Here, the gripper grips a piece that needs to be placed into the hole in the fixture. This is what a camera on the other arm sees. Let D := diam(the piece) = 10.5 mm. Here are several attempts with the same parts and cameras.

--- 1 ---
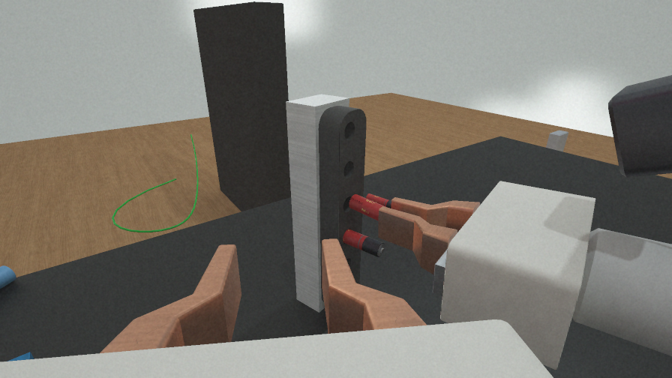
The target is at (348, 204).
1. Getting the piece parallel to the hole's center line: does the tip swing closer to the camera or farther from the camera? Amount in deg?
farther, 2.6°
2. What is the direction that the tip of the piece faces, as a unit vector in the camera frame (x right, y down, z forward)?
[-0.79, -0.34, 0.51]

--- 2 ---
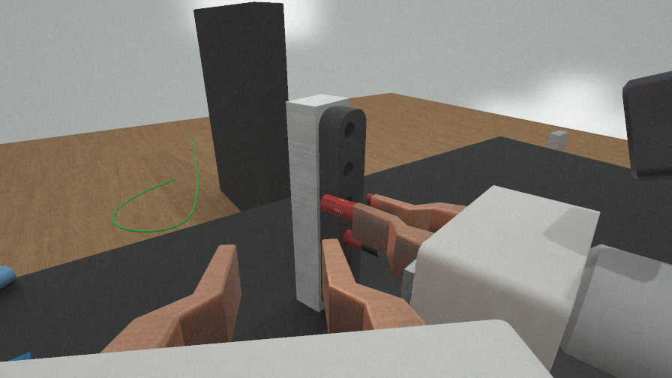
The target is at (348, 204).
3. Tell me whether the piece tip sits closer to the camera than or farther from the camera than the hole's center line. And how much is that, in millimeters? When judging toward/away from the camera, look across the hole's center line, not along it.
closer, 31 mm
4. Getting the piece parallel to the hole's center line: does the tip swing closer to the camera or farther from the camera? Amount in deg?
farther, 4.6°
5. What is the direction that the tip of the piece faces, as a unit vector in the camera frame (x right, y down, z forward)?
[-0.84, -0.25, 0.48]

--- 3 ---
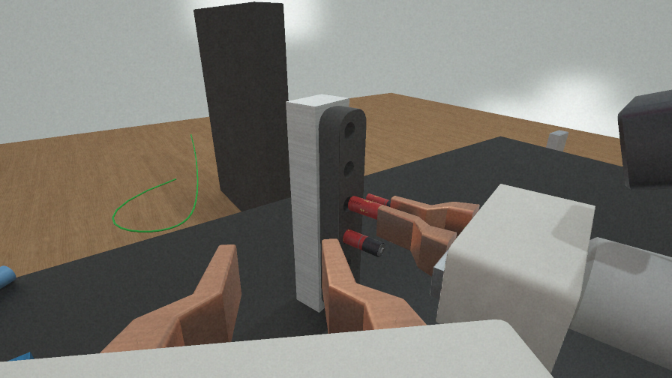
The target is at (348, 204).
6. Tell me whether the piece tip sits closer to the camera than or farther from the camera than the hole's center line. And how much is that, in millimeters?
farther, 1 mm
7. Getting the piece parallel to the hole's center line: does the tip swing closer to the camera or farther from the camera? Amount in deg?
closer, 2.4°
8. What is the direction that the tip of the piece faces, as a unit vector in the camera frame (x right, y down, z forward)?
[-0.78, -0.24, 0.58]

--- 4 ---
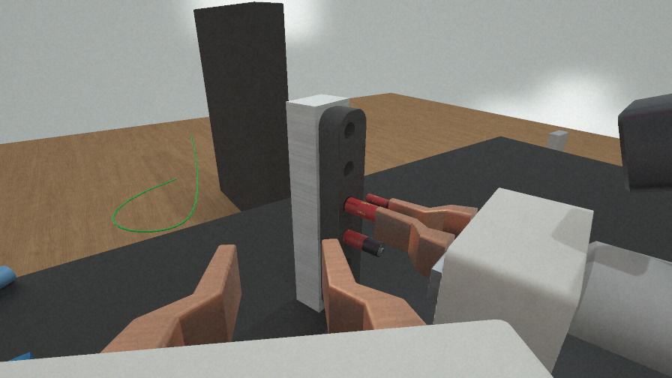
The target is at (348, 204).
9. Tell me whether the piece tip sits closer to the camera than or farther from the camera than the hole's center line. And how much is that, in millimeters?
closer, 3 mm
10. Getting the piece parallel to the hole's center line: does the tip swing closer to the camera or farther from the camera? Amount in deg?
0.0°
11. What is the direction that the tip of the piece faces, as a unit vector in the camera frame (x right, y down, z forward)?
[-0.80, -0.26, 0.55]
